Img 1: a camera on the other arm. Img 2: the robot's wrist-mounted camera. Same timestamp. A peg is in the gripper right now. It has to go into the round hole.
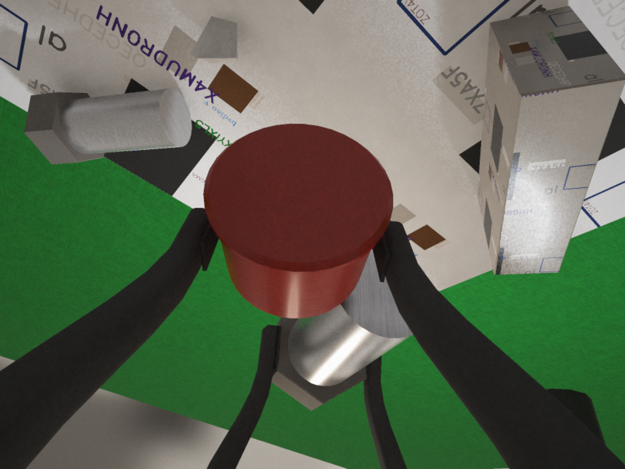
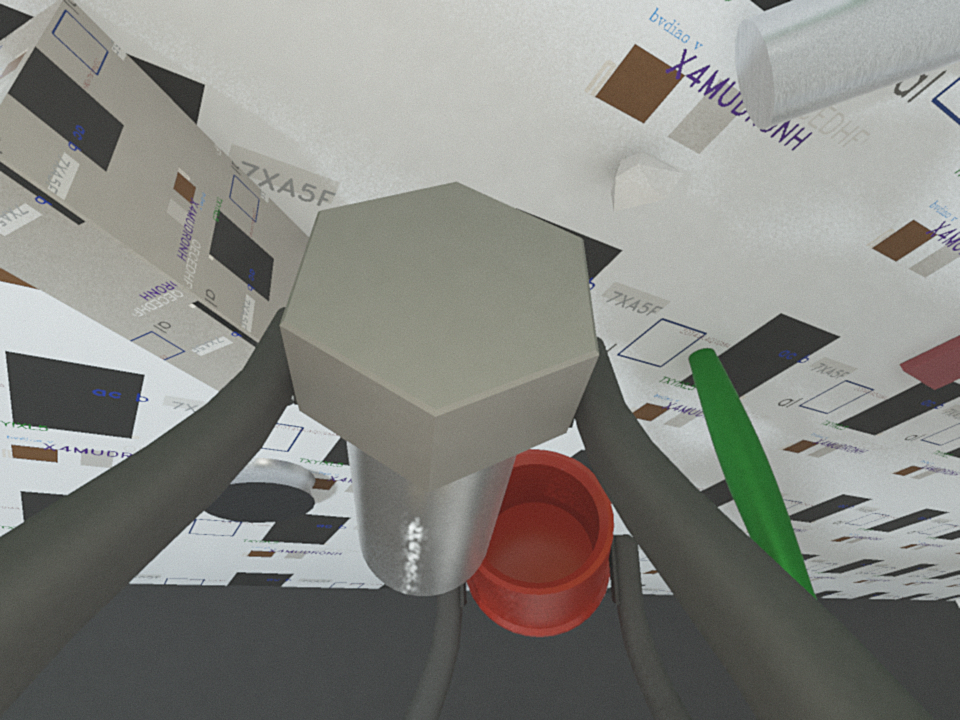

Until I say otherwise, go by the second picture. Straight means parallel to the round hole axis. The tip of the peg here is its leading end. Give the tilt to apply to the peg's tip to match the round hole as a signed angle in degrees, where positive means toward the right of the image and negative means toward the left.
+10.8°
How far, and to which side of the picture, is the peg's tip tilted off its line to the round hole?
10.8° to the left
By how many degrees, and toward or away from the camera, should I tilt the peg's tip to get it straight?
2.4 degrees, toward the camera.
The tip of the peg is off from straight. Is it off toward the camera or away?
away
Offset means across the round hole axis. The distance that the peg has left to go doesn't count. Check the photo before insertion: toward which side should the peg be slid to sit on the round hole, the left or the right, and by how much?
The right, 26.4 mm
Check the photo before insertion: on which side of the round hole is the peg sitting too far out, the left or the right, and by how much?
The left, 26.4 mm
